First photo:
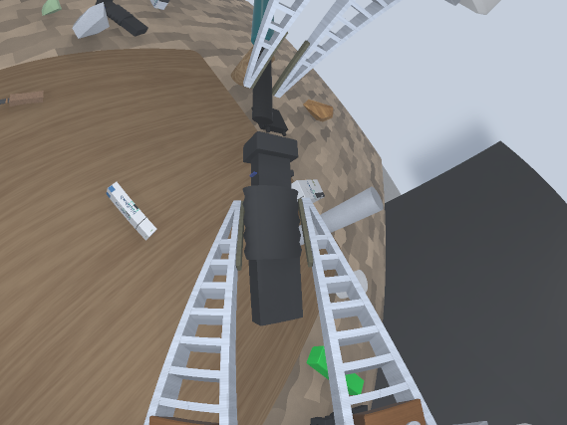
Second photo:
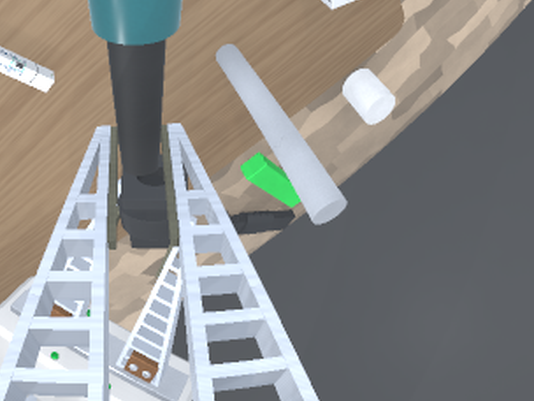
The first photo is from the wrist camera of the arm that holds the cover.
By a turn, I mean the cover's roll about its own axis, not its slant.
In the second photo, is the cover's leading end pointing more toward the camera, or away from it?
Toward
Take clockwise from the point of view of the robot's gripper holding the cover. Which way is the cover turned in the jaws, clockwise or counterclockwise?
Clockwise
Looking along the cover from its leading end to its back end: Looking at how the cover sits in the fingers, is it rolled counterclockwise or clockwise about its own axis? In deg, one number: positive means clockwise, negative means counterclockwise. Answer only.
-29
